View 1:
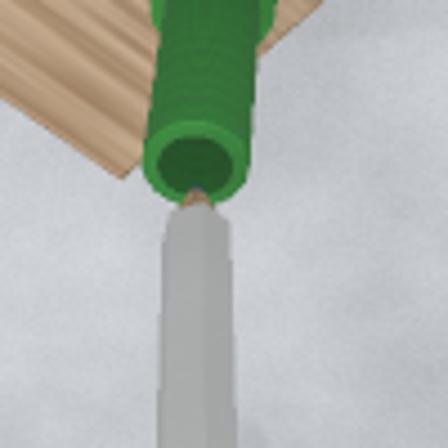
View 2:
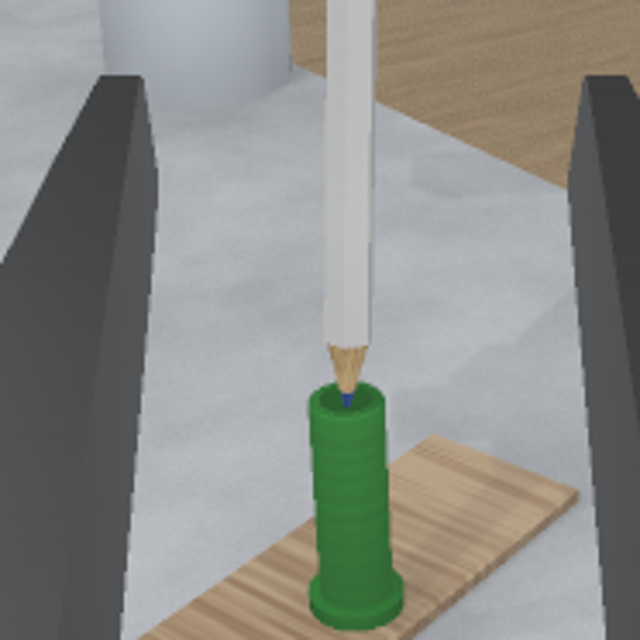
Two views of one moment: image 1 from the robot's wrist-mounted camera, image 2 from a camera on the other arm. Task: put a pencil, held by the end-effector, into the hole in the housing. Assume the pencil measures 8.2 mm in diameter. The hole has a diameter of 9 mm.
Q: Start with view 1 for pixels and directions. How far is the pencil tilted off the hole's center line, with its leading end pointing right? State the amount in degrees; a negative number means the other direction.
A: -3
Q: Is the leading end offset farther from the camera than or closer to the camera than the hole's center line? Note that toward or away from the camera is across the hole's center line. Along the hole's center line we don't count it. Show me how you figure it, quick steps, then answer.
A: View 1: leading end at (196, 188), hole at (195, 166)
View 2: leading end at (347, 406), hole at (346, 398)
Let g be the gap along the axis, d the offset away from view 1's camera, and s the offset to the right in view 1
s ≈ 0.4 mm
In view 1 it looks 2.6 mm out along the axis: 0.58 g + 0.82 d = 2.6
In view 2 it looks -1.3 mm out along the axis: 0.87 g - 0.5 d - 0.05 s = -1.3
Solving: g = 0.2 mm, d = 3.0 mm
Answer: farther
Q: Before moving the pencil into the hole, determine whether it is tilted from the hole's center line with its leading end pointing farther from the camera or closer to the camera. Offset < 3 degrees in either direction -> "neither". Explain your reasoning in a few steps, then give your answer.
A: If it were straight, the pencil would be seen about 36° from end-on
It's seen about 27° from end-on
Its tail end leans 36 - 27 = 9° closer to the camera, so its leading end points farther from the camera
Answer: farther
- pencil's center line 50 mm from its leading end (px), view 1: (196, 414)
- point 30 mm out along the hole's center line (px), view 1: (178, 325)
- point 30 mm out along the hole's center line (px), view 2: (337, 234)
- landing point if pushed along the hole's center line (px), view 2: (347, 407)
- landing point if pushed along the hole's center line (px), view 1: (196, 186)
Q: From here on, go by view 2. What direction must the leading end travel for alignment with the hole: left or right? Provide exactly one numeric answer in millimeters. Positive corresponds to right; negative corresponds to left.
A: -0.1
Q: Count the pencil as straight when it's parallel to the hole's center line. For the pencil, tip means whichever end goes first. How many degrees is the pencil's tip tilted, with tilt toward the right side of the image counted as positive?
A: -4°
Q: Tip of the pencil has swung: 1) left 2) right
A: 1
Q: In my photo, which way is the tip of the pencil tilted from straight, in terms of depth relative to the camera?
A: Toward the camera
